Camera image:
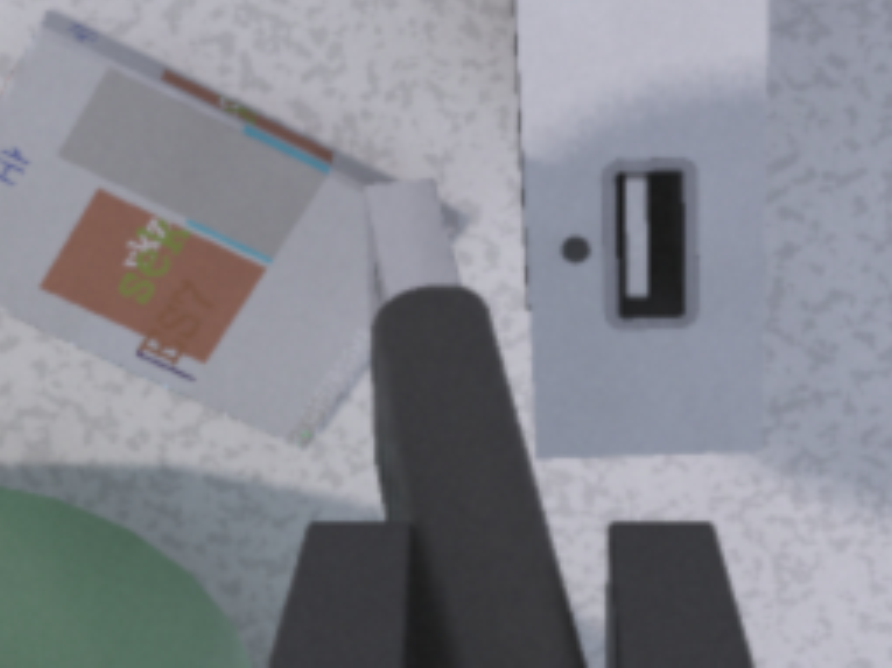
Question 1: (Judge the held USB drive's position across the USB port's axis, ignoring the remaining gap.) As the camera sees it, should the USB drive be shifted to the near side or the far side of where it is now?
the far side

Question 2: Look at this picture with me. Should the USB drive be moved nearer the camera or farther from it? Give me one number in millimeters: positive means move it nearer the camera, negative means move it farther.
-4.6 mm

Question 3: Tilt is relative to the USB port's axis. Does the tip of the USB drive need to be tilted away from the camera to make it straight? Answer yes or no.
yes

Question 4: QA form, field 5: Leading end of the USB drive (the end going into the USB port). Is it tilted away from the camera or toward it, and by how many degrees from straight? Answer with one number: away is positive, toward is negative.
-4.7°

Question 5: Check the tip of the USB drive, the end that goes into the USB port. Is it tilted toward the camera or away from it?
Toward the camera

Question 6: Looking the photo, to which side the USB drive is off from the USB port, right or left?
Left

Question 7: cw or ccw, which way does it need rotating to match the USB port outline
ccw

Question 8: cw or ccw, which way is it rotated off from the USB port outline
cw

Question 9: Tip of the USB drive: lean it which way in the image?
Right

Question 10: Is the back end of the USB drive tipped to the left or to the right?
right
